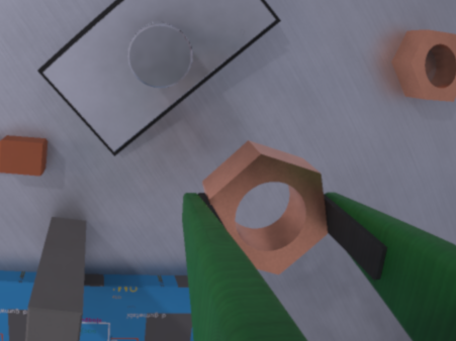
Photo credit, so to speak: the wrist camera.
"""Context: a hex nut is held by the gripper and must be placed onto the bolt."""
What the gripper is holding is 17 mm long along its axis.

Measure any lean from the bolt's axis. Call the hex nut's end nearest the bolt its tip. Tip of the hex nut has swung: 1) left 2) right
1

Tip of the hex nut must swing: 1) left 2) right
2

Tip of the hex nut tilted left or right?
Left

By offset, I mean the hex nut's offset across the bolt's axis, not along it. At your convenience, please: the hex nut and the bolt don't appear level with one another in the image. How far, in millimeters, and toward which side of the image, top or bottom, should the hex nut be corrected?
Toward the top, 41.3 mm

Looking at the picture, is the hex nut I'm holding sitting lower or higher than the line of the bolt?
lower

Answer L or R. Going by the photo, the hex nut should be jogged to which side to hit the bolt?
L

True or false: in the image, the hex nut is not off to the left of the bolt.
True

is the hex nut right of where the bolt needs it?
yes

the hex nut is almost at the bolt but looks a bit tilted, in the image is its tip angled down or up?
its tip is angled down.
